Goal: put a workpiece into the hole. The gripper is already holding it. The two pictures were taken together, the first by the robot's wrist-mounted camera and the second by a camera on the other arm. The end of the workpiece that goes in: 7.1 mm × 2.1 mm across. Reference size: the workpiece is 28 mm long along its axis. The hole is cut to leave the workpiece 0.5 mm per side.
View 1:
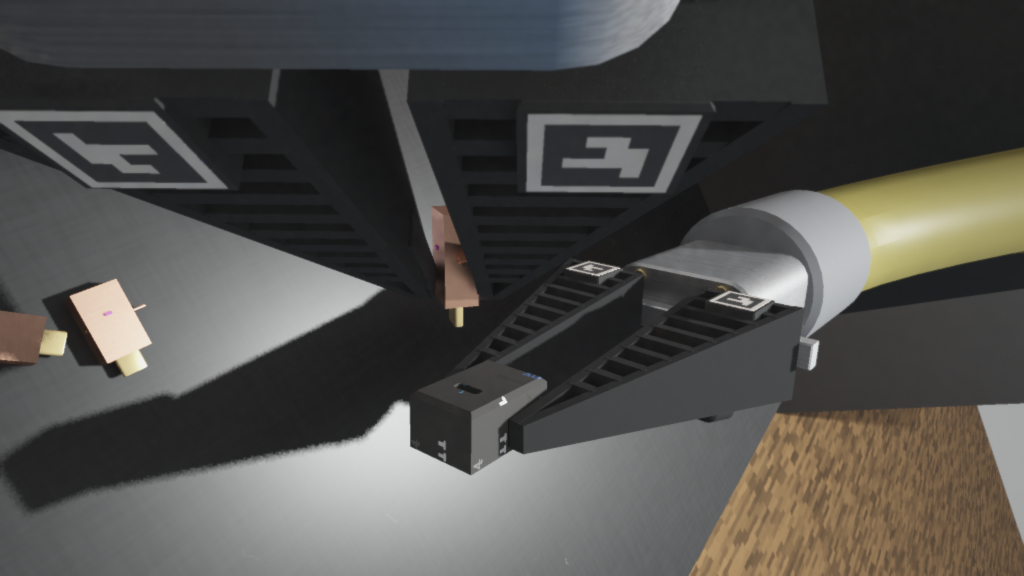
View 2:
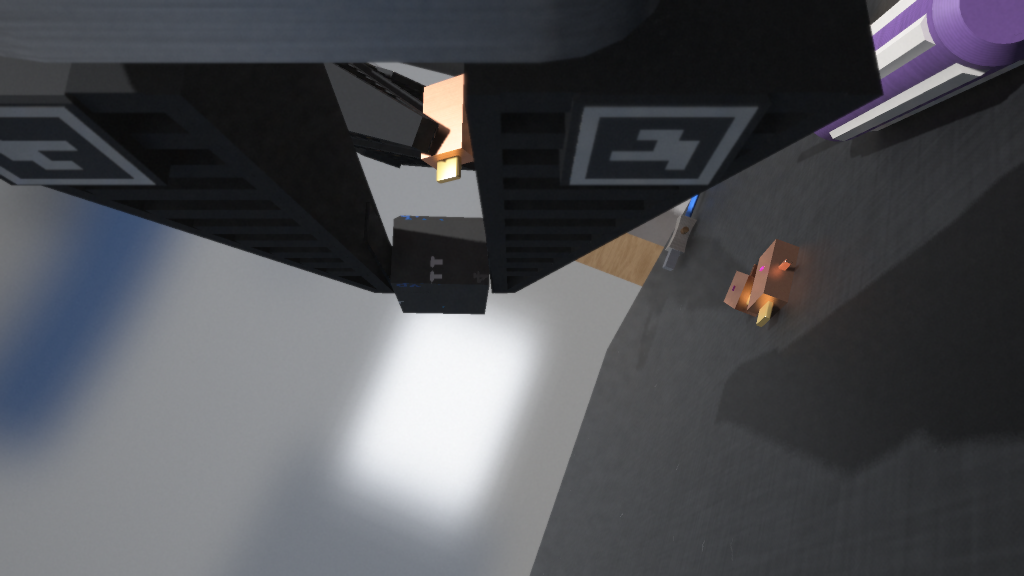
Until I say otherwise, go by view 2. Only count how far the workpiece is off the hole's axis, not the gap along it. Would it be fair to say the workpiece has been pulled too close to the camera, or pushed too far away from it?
pushed

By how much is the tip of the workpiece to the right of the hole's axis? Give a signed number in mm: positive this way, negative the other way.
0.2

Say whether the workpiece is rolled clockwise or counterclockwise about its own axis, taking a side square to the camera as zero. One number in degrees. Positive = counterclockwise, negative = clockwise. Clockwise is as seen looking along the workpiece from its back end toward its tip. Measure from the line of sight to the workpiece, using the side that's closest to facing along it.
-34.9

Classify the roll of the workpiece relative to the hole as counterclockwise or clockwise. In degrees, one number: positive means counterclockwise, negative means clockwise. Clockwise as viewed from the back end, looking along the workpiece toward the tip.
-32.9

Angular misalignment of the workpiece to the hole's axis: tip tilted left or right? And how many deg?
left, 0.1°

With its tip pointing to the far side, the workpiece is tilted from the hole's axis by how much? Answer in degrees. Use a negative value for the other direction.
-1.5

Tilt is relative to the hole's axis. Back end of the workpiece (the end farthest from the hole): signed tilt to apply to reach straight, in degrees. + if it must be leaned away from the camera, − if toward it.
-1.5°

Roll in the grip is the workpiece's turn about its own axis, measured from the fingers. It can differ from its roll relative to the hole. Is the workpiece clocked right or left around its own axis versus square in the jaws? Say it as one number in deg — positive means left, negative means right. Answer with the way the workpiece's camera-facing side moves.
-20.0
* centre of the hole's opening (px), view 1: [468, 388]
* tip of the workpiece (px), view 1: [455, 322]
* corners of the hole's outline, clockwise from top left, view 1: [452, 386], [460, 382], [483, 390], [475, 394]
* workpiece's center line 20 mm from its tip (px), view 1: [454, 242]
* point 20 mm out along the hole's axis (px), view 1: [468, 315]
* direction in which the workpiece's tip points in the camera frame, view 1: [-0.01, 0.96, 0.28]
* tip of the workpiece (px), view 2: [448, 179]
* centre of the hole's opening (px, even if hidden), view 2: [446, 242]
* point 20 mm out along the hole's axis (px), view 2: [448, 169]
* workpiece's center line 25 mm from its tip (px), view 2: [451, 97]
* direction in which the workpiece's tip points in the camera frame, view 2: [0.00, 0.96, -0.27]
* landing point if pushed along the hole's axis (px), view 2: [446, 248]
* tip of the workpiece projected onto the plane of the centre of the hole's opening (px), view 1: [455, 394]

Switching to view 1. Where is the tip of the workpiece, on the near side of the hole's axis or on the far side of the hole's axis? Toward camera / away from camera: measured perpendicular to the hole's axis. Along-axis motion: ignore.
near side

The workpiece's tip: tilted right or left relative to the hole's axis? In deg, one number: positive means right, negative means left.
1.1
